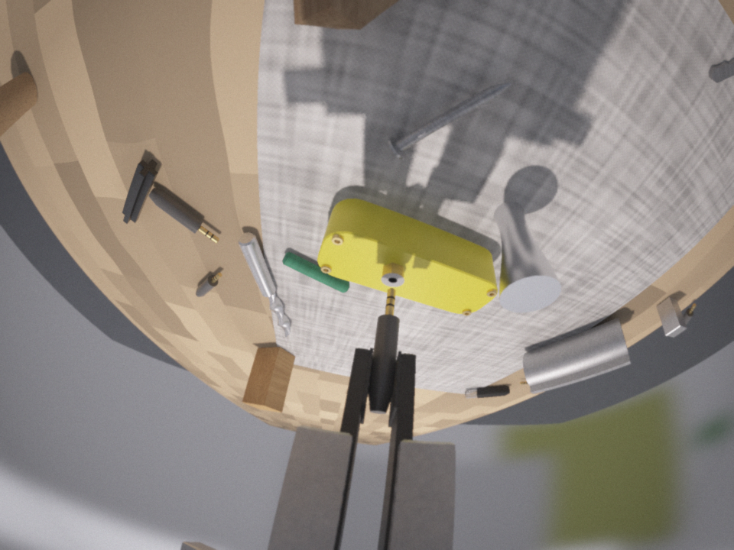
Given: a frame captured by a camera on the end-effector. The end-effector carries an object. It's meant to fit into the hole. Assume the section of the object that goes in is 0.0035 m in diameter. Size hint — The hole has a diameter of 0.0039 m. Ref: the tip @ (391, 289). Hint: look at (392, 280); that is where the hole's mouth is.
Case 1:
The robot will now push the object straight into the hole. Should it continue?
Yes. It's lined up and straight, so push it straight in.
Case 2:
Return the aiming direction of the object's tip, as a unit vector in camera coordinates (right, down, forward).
[0.13, -0.80, 0.58]
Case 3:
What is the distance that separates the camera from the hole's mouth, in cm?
12.1 cm
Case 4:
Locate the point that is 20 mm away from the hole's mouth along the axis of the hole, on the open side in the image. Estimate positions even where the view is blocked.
(388, 322)
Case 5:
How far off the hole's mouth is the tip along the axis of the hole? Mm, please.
4.7 mm
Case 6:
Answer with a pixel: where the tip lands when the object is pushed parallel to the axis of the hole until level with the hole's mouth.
(392, 280)
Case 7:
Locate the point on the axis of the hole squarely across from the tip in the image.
(391, 289)
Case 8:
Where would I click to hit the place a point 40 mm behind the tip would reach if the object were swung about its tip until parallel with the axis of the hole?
(381, 385)
